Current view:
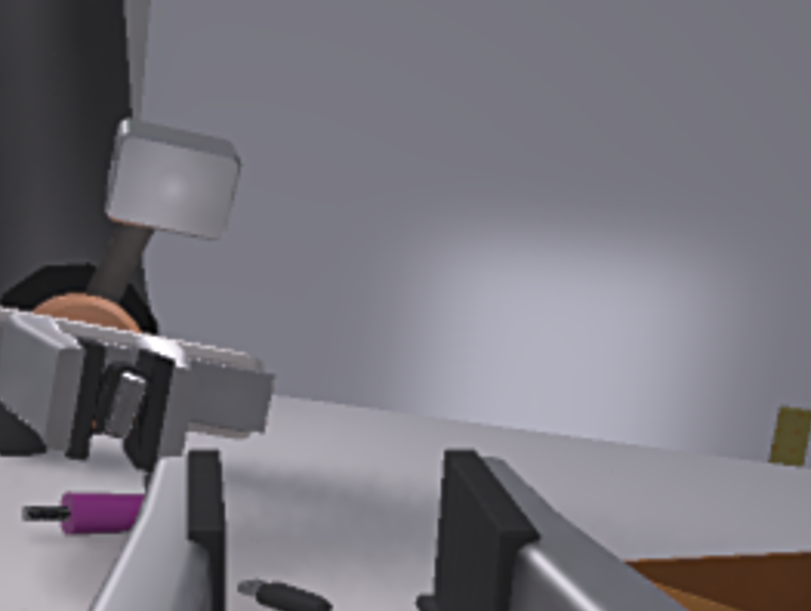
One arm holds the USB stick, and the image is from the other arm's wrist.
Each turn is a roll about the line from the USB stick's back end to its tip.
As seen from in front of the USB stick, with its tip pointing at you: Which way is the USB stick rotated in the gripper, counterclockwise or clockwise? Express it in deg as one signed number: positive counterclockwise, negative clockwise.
-10
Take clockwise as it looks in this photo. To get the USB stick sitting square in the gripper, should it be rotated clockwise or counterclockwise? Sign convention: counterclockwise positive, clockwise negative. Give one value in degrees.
+10
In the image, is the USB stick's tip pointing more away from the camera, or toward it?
Toward
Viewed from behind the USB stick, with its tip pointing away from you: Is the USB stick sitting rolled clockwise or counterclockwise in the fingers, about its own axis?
Counterclockwise
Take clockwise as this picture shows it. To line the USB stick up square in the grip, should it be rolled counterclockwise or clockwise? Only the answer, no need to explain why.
Counterclockwise
